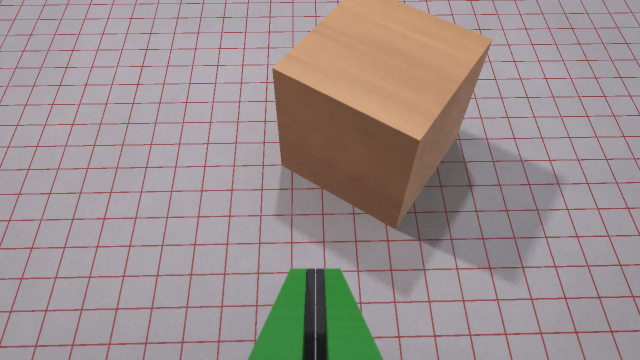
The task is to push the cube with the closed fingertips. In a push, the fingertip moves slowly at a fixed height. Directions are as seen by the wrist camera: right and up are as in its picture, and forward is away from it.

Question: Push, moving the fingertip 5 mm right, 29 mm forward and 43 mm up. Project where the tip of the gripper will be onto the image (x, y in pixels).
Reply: (336, 117)

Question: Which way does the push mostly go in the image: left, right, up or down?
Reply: up

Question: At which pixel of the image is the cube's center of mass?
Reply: (377, 108)

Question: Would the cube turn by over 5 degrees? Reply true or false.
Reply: true

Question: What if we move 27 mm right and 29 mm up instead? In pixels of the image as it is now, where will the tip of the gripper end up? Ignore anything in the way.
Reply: (442, 168)

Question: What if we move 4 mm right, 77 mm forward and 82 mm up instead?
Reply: (329, 26)

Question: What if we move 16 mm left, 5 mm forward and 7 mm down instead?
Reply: (240, 334)
